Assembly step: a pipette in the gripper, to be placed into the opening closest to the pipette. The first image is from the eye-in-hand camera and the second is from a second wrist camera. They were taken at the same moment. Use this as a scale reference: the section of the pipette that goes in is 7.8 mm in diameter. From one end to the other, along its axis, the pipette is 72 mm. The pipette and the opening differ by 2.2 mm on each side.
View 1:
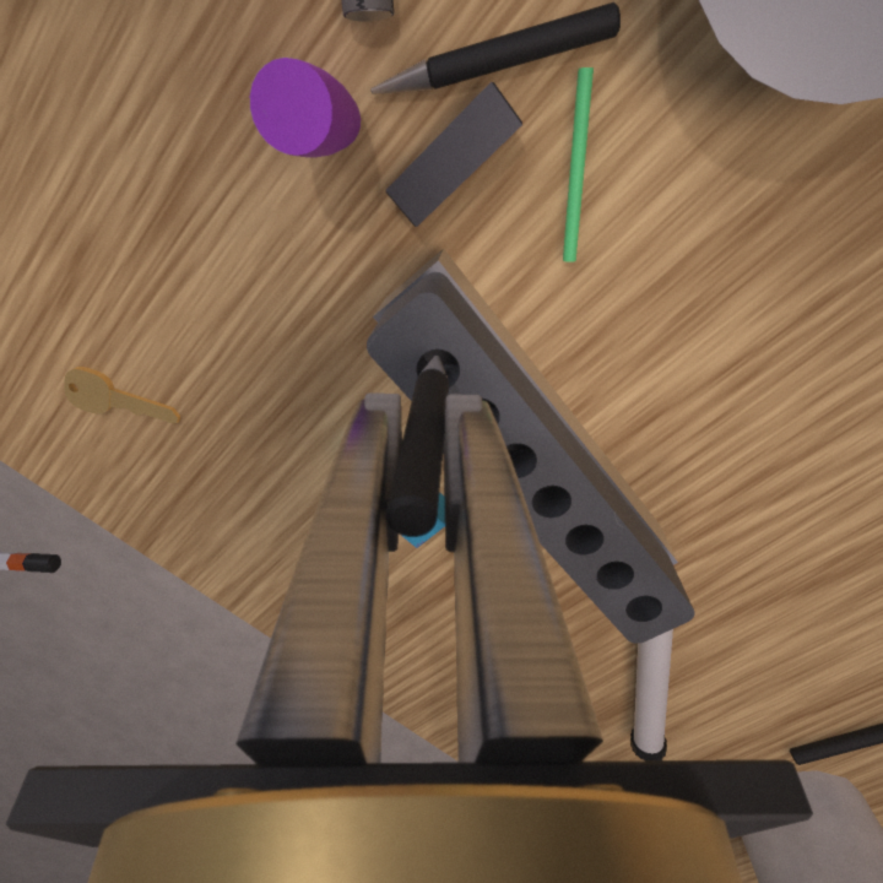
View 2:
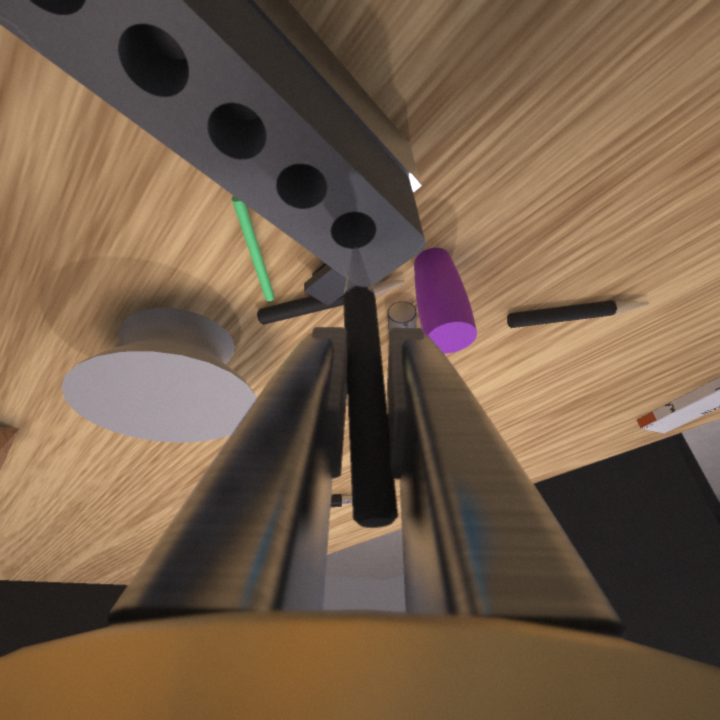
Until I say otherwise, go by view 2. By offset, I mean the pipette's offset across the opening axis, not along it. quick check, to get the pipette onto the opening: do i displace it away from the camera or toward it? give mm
toward the camera, 4.3 mm

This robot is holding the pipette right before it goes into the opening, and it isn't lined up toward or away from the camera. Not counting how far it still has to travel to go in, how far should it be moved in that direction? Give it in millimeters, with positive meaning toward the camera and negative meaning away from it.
+4.3 mm
